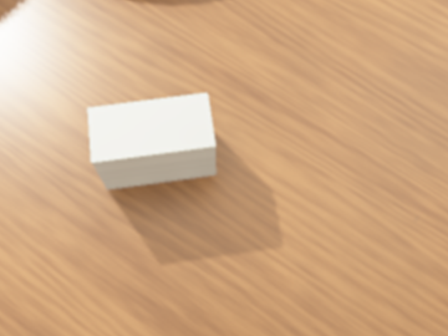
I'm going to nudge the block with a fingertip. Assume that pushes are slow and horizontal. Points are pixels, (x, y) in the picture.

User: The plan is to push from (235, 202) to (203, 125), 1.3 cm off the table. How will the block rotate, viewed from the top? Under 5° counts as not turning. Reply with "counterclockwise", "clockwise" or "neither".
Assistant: counterclockwise
